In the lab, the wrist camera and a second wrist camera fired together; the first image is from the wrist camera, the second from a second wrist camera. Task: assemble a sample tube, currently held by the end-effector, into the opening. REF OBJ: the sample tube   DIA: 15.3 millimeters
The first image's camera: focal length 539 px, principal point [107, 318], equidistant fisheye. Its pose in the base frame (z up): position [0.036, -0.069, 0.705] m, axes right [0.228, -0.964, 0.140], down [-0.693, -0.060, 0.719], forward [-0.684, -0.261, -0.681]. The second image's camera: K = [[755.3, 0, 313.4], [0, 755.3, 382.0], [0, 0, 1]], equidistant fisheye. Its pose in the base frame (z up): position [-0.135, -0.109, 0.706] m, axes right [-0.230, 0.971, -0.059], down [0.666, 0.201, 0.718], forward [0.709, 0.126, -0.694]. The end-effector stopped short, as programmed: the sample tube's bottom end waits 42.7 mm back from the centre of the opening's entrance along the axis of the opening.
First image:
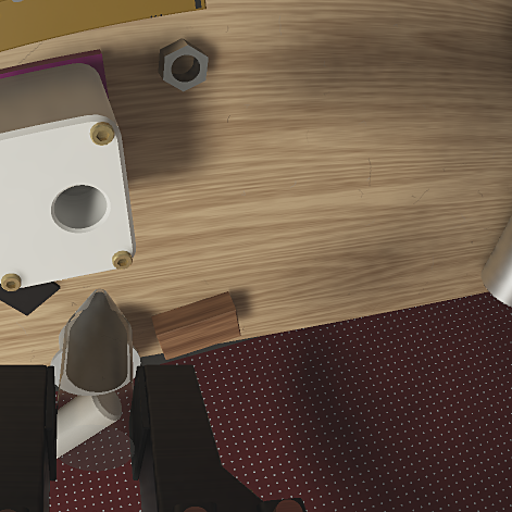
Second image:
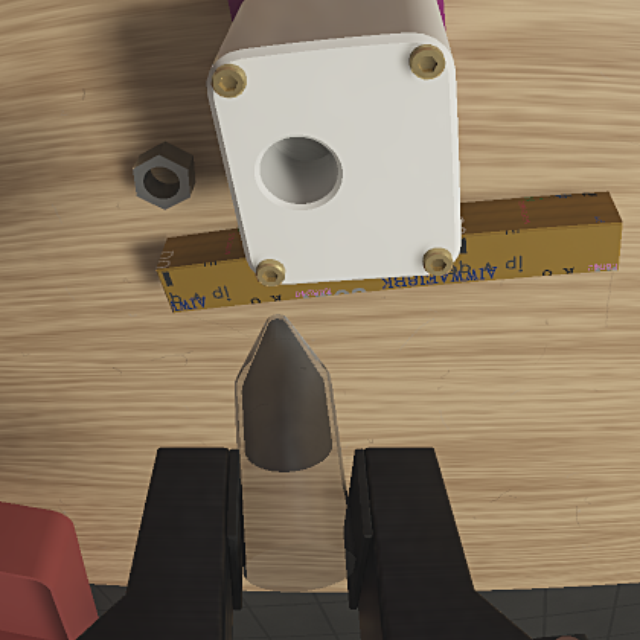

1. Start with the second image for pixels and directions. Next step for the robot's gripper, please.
Tilt the sample tube's back end 9 degrees to the left and 4 degrees toward the viewer, pivoting on its tip. Move the sample tube 4 mm toward the viewer. Then slide it straight in.
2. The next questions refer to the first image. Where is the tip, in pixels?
[99, 294]
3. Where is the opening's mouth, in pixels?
[80, 209]
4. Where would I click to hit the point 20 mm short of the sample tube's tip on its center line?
[97, 352]
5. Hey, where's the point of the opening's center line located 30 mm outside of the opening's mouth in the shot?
[92, 272]
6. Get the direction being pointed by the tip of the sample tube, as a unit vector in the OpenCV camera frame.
[0.02, -0.66, 0.75]
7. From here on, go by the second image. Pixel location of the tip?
[277, 322]
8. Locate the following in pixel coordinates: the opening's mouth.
[298, 173]
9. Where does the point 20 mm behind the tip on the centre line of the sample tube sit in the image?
[285, 417]
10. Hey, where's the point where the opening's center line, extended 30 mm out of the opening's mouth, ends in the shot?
[285, 258]
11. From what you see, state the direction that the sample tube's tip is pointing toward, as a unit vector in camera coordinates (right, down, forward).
[-0.10, -0.77, 0.63]
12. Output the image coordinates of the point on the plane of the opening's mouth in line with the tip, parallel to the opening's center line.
[296, 189]
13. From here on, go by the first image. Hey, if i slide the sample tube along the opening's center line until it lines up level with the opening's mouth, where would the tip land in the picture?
[81, 198]
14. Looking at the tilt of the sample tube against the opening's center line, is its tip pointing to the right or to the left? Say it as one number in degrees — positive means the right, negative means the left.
8
